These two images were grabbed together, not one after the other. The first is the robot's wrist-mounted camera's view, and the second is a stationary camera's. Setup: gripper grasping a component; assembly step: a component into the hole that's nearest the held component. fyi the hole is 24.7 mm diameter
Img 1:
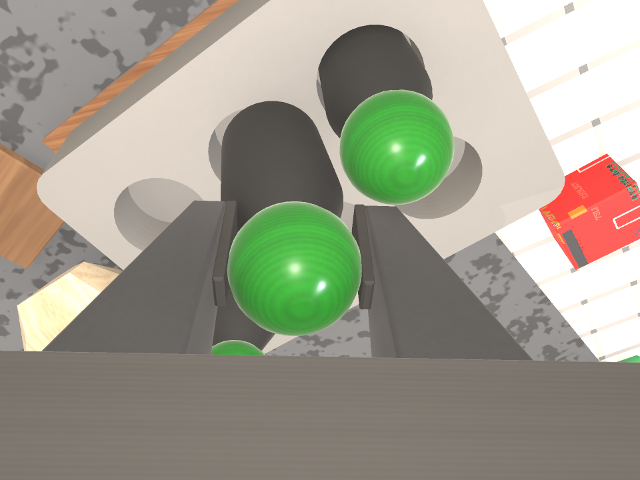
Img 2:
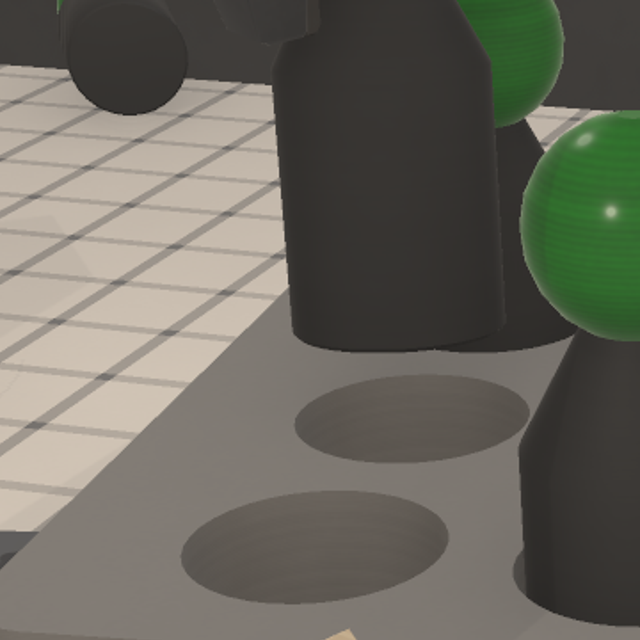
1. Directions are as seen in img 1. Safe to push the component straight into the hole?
Not yet. Tilt the component's rear end 4 degrees left and 6 degrees away from the camera, pivoting on its leading end. Shift the component 2.8 mm left and 5.6 mm away from the camera. Then push it straight in.
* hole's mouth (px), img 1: (259, 155)
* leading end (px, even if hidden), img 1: (272, 149)
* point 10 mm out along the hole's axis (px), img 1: (258, 175)
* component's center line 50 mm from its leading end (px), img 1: (295, 272)
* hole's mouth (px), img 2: (412, 416)
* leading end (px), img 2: (400, 329)
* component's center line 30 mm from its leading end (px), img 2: (380, 46)
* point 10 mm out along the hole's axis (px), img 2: (406, 328)
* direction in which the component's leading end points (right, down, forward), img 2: [0.01, 0.95, 0.30]
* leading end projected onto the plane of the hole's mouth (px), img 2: (405, 395)
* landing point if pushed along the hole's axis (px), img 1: (272, 134)

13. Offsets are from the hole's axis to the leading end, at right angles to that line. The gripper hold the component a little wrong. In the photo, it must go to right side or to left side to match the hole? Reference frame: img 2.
Right side

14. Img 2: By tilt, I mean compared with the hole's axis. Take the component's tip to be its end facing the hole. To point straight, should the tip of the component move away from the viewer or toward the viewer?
away

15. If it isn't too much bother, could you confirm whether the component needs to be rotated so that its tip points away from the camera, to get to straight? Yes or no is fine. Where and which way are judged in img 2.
Yes
